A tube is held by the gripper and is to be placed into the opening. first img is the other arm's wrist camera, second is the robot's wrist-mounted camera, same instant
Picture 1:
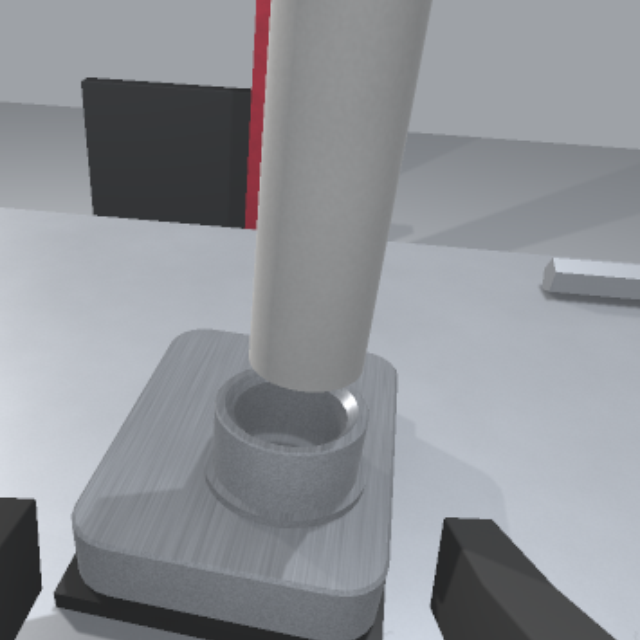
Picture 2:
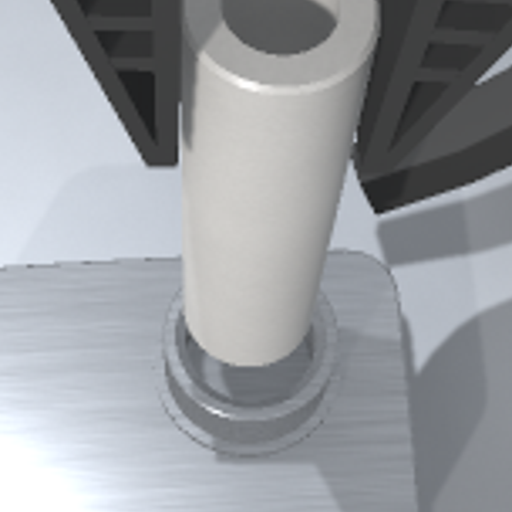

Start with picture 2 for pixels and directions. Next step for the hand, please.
Move the tube 1.1 mm to the right and 1.6 mm toward the viewer. Then push it straight in.
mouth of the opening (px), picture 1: (291, 404)
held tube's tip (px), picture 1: (306, 359)
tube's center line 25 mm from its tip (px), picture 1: (321, 235)
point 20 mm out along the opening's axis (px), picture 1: (301, 316)
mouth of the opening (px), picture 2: (251, 335)
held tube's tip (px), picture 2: (248, 304)
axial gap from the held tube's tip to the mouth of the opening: 10.6 mm
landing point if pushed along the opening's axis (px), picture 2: (246, 326)
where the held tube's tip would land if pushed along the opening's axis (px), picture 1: (300, 403)
